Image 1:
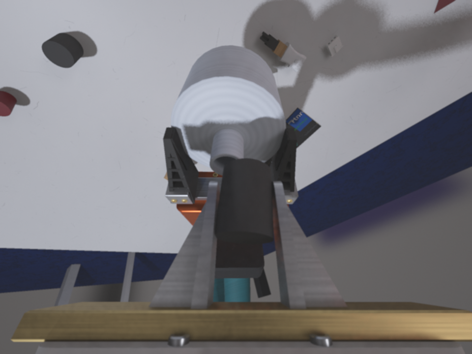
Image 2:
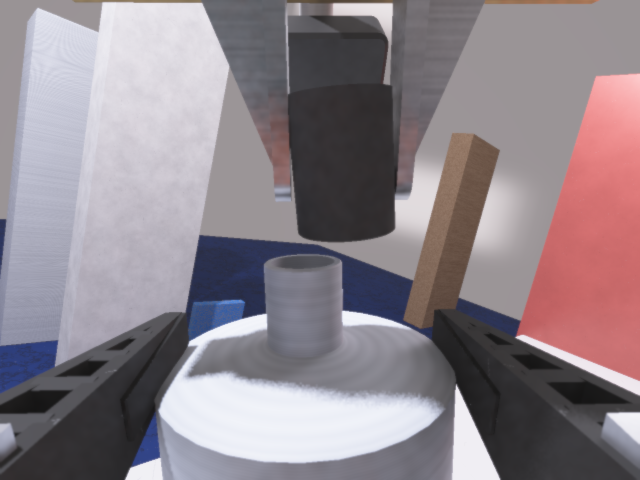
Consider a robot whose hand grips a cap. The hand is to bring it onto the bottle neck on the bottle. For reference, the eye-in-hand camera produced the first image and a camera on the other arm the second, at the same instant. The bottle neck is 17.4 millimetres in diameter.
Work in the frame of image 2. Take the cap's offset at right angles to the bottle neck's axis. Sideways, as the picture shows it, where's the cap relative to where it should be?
Too far right

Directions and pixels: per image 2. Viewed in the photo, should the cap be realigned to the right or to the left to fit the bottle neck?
Left

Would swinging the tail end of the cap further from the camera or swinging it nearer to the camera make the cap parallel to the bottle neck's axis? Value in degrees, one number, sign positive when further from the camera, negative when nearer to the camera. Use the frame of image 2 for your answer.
5.8

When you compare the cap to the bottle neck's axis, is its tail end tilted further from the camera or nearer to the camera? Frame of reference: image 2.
Nearer

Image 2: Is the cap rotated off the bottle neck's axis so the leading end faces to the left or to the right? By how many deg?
Right, 2.8°

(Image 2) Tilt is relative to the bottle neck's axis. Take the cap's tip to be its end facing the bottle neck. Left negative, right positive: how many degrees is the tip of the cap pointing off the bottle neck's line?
2.8°

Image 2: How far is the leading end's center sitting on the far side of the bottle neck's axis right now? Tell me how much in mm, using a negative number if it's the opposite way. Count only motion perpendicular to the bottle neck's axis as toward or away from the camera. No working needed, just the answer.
3.7

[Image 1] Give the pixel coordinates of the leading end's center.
[247, 172]

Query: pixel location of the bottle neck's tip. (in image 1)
[226, 166]

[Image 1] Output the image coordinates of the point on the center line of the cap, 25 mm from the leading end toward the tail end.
[244, 226]

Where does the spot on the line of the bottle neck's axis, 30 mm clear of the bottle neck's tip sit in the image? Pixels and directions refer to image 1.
[222, 223]

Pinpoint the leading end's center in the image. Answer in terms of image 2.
[346, 229]

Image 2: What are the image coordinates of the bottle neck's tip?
[302, 261]

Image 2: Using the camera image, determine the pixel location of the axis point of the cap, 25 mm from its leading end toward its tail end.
[339, 115]

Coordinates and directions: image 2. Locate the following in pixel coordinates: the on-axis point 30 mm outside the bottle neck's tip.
[298, 122]

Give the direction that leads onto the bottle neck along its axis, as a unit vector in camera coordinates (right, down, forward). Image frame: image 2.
[0.03, 0.99, 0.16]

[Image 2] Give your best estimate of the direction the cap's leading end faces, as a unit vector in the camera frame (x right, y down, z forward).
[0.08, 0.96, 0.26]

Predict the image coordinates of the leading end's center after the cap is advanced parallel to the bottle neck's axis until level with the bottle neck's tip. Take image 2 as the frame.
[346, 257]

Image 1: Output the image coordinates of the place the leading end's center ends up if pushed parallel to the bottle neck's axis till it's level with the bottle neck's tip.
[246, 162]

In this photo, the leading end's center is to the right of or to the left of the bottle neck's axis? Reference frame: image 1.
Right

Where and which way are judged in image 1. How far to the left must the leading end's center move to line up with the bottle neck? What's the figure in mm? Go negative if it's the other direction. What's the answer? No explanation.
10.0

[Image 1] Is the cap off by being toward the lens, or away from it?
Toward the lens, 3.5 mm.

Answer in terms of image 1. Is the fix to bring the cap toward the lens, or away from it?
Away from the lens, 3.5 mm.
